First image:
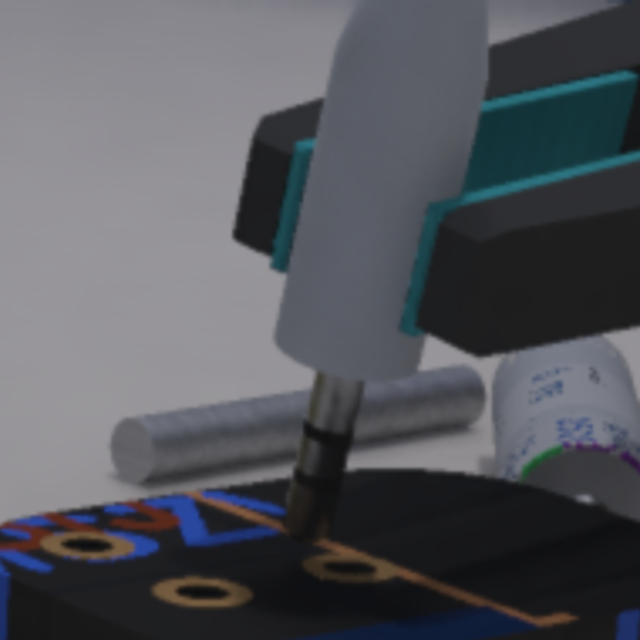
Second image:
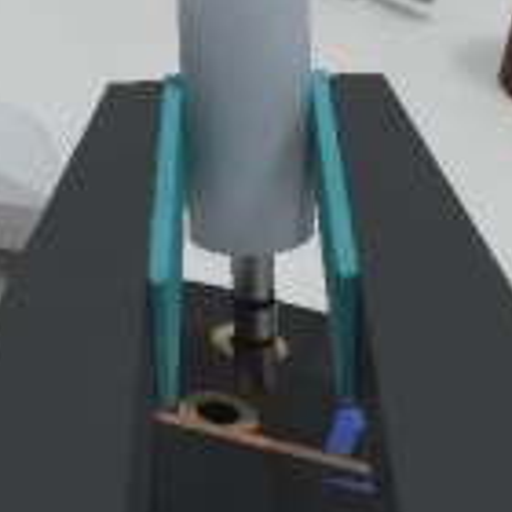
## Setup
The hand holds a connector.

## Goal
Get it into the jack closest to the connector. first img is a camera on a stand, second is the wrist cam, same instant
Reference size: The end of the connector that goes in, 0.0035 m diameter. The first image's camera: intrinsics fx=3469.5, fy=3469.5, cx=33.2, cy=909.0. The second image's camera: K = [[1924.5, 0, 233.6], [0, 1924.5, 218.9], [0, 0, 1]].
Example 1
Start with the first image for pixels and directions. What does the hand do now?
Swing the connector's top 8° to the left and 9° further from the camera, pivoting on its tip. Shift the connector 3.3 mm to the right. Then guide it straight in.
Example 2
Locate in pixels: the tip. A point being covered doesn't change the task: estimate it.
(304, 535)
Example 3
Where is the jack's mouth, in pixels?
(350, 568)
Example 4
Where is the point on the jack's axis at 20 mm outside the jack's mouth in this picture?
(372, 283)
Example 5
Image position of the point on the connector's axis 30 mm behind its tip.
(397, 124)
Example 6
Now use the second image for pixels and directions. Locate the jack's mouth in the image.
(218, 413)
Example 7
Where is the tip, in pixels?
(257, 387)
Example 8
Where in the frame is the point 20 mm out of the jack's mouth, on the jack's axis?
(261, 195)
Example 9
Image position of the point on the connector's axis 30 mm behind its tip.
(244, 39)
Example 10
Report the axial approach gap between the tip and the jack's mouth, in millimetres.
2.1 mm
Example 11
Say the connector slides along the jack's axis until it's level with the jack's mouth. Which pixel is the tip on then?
(252, 408)
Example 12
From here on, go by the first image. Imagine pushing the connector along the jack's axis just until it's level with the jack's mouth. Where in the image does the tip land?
(302, 563)
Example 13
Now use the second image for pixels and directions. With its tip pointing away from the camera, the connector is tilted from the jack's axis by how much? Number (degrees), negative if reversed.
-1
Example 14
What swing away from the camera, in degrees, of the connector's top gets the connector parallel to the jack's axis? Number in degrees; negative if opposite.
-1
